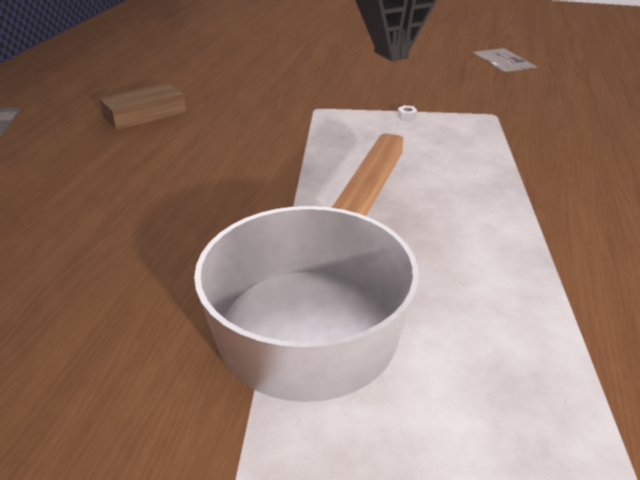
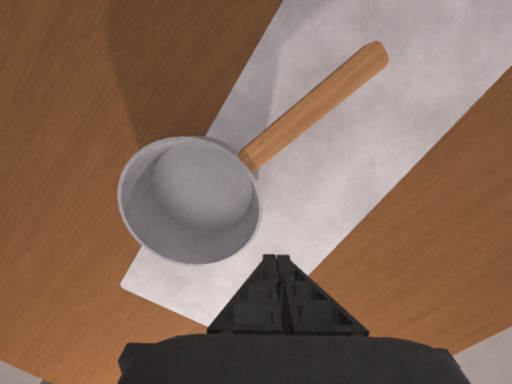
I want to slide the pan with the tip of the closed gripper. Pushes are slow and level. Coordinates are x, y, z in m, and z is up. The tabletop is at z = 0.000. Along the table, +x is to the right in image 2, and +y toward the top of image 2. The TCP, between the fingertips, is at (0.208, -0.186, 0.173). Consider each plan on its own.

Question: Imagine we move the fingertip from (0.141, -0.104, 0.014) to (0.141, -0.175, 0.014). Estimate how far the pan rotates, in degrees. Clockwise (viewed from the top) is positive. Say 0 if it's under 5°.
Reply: 0

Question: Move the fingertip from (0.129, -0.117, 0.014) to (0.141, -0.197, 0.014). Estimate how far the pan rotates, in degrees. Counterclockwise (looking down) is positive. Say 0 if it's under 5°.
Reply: 0

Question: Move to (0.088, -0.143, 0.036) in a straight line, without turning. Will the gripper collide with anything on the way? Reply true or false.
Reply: true

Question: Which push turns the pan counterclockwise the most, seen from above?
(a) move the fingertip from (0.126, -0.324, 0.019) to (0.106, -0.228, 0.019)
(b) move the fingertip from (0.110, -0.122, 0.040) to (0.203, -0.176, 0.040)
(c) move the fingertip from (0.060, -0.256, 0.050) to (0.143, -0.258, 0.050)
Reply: (c)
